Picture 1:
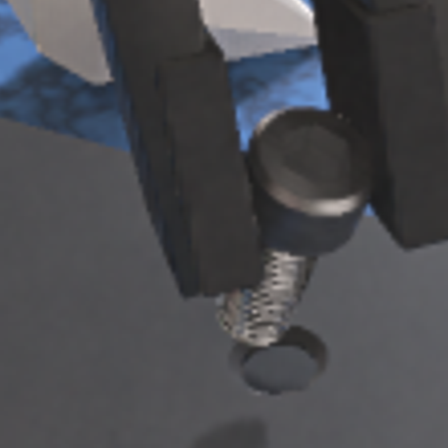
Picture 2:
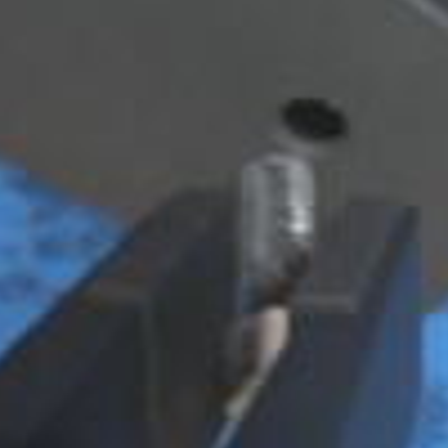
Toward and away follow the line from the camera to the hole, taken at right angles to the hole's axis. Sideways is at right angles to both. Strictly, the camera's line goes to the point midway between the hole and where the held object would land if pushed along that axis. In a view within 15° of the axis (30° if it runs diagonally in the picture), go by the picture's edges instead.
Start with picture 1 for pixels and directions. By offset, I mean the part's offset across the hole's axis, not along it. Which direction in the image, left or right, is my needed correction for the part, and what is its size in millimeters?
Right, 2.1 mm
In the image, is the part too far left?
Yes
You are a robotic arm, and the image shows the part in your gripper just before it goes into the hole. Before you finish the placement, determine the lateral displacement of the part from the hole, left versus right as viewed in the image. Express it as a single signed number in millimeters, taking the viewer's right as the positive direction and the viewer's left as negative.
-2.1 mm
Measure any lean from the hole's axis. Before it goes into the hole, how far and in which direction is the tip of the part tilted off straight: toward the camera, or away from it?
15° away from the camera
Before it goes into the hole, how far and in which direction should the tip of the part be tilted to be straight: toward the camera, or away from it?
15° toward the camera
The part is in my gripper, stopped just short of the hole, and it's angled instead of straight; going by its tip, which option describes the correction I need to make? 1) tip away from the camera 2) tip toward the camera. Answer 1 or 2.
2
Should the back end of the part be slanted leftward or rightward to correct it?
It should be slanted leftward.
